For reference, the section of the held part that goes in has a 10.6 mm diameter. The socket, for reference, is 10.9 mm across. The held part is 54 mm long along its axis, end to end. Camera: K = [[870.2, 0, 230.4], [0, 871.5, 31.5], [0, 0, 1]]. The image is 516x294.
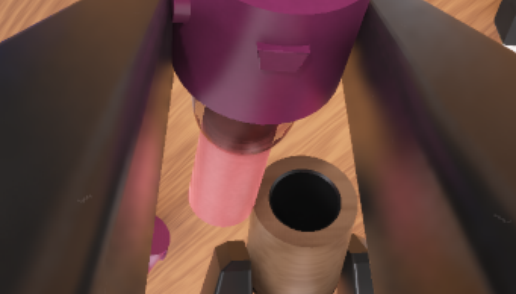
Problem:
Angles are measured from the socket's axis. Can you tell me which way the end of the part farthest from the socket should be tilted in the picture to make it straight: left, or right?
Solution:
Left
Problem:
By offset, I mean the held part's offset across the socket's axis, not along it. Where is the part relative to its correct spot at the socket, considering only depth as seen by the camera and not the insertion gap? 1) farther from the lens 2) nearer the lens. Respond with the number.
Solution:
2
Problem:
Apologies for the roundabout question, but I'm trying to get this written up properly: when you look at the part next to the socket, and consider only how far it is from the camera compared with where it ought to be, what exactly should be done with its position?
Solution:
Move it farther from the camera
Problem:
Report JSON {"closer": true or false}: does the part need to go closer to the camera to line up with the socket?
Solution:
{"closer": false}
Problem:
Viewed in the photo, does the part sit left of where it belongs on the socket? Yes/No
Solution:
Yes
